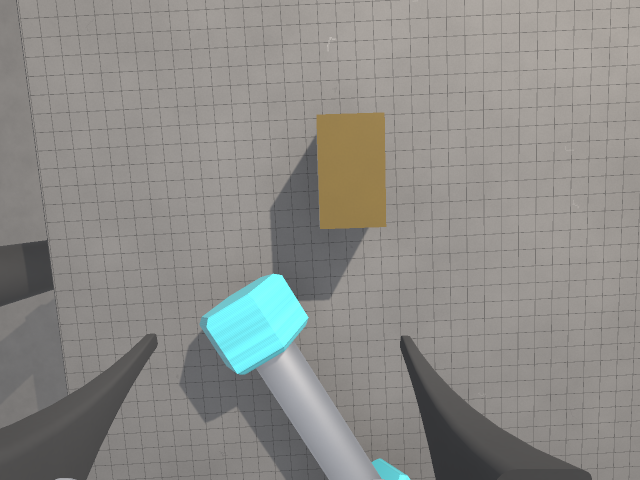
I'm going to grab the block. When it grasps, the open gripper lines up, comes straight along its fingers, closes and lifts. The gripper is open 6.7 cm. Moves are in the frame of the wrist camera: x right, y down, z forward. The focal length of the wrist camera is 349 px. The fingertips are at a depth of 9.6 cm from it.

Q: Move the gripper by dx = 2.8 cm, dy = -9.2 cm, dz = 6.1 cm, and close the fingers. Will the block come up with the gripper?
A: No

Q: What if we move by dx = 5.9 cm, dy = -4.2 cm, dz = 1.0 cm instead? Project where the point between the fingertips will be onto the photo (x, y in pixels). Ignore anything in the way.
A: (477, 192)

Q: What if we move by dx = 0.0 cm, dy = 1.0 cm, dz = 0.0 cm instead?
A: (279, 376)
